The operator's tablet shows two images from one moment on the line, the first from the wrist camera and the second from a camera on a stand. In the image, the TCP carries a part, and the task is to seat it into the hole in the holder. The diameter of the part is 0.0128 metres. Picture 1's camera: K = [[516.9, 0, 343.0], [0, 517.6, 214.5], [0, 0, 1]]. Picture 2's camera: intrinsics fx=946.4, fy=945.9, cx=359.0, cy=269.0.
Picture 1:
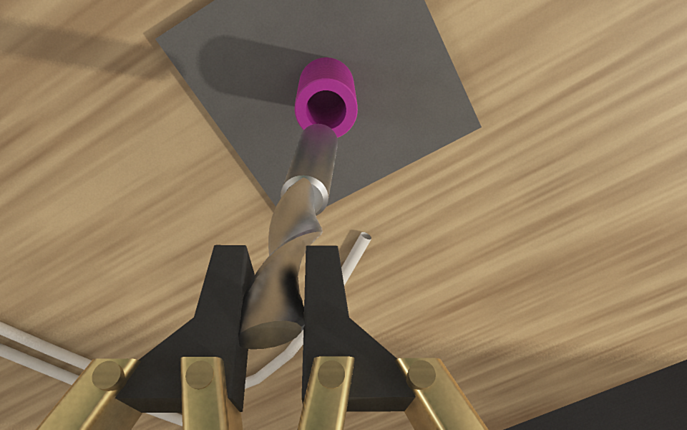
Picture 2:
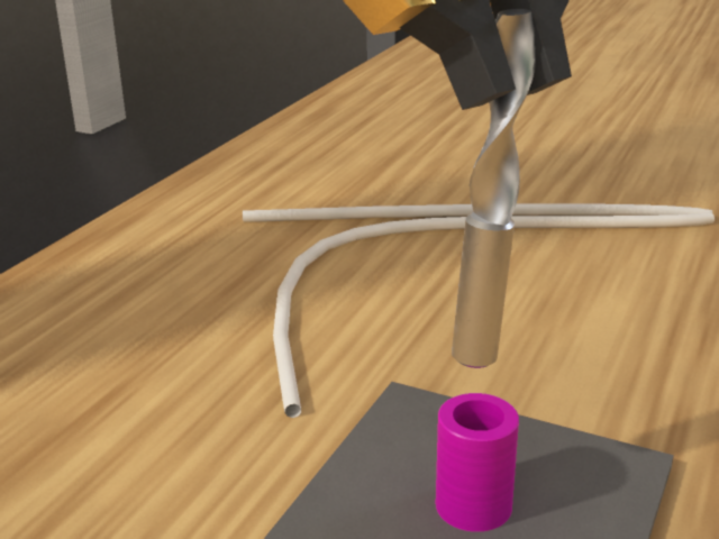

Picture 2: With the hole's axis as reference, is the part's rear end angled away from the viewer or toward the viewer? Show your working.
If it were straight, the part would be seen about 58° from end-on
It's seen about 61° from end-on
Its rear end leans 61 - 58 = 3° away from the viewer, so its leading end points toward the viewer
Final answer: away

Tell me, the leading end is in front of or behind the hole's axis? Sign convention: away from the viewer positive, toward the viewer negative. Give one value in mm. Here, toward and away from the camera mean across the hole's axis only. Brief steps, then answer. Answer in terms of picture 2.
Picture 2: leading end at (473, 358), hole at (478, 415)
Picture 1: leading end at (319, 140), hole at (326, 110)
Let g be the gap along the axis, d the offset away from picture 2's camera, and s the offset to the right in picture 2
s ≈ -2.1 mm
In picture 2 it looks 15.4 mm out along the axis: 0.81 g + 0.58 d = 15.4
In picture 1 it looks -2.2 mm across the axis (right is positive): -0.65 d - 0.76 s = -2.2
Solving: g = 14.8 mm, d = 5.8 mm
Final answer: 5.8

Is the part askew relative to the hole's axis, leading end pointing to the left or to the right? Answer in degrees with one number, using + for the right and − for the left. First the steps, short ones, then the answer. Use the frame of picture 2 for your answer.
Leading end at (473, 358)
50 mm back along its center line: (493, 188)
If it were straight, that would be at (482, 191)
The difference has a component of 11.6 px to the right
At about 3.97 px/mm, that's 11.6 / 3.97 = 2.9 mm
Its rear end leans asin(2.9 / 50) = 3° that way, so its leading end points to the left
Final answer: -3

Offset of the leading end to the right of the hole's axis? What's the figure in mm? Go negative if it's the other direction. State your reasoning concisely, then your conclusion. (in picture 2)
Leading end at (473, 358), hole at (478, 415)
Gap along the axis ≈ 14.8 mm
Pushed straight in, it lands at (471, 402)
Its miss has a component of 7.5 px to the left
Scale that way ≈ 3.58 px/mm
Offset = 7.5 / 3.58 = 2.1 mm
Final answer: -2.1
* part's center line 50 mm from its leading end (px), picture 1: (300, 213)
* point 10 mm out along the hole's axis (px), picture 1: (325, 119)
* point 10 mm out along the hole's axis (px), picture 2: (480, 385)
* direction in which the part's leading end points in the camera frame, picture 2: [-0.05, 0.91, 0.42]
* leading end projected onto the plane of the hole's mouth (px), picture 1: (319, 125)

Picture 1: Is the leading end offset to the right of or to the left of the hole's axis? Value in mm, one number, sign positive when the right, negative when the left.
-2.1

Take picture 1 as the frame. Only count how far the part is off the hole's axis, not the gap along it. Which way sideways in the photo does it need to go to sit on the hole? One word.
right
